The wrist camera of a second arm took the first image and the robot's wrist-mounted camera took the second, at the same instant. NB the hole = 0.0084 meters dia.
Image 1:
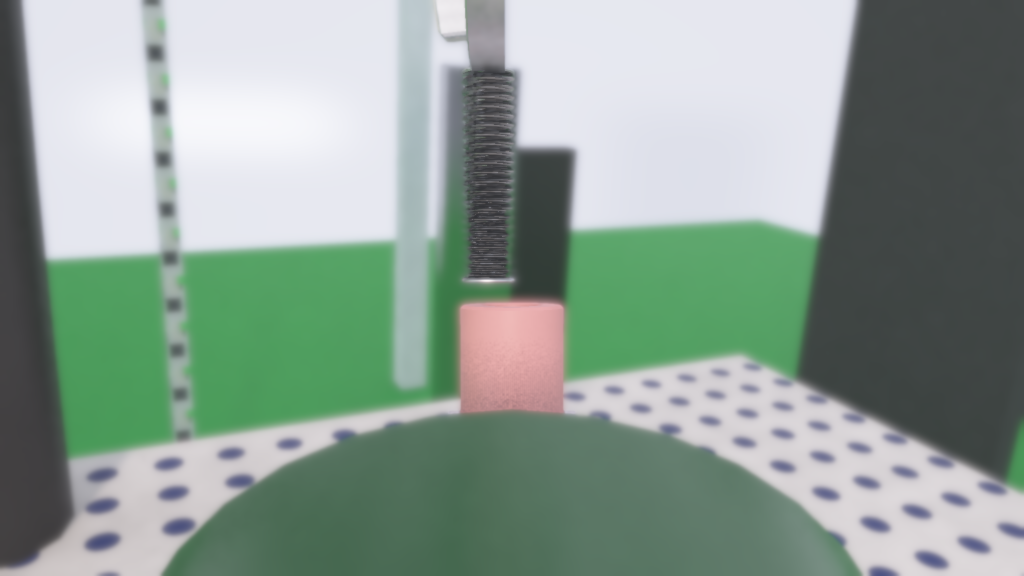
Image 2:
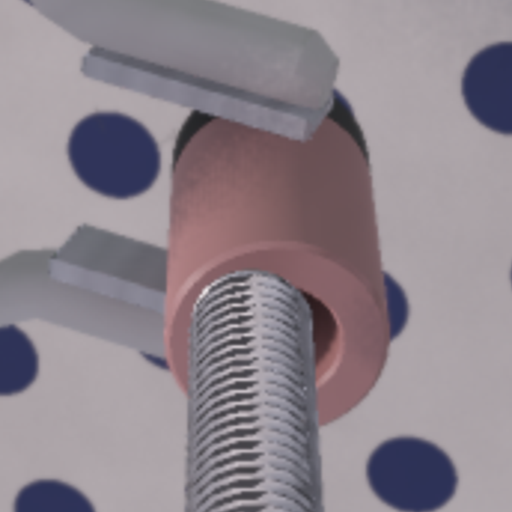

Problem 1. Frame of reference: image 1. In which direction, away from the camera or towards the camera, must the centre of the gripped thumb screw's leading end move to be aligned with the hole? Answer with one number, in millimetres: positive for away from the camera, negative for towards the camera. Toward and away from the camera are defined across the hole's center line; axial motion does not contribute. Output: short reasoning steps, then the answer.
Image 1: tip at (488,282), hole at (512,304)
Image 2: tip at (251,319), hole at (277,343)
Let g be the gap along the axis, d the offset away from image 1's camera, and s the offset to the right in image 1
s ≈ -3.4 mm
In image 1 it looks 3.1 mm out along the axis: 1.0 g + 0.06 d = 3.1
In image 2 it looks -1.6 mm across the axis (right is positive): 0.98 d - 0.2 s = -1.6
Solving: g = 3.2 mm, d = -2.3 mm
Answer: 2.3
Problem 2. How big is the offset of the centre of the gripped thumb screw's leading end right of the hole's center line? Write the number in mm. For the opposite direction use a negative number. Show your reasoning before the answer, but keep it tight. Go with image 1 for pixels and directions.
Tip at (488,282), hole at (512,304)
Gap along the axis ≈ 3.3 mm
Pushed straight in, it lands at (488,305)
Its miss has a component of 23.5 px left
Scale that way ≈ 6.99 px/mm
Offset = 23.5 / 6.99 = 3.4 mm
Answer: -3.4
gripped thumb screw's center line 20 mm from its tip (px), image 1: (488,139)
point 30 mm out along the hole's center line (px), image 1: (512,95)
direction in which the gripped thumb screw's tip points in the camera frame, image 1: [0.00, 1.00, 0.04]
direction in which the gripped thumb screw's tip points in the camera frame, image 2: [-0.02, -0.49, 0.87]
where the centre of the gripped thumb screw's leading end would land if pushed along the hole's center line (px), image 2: (250,294)
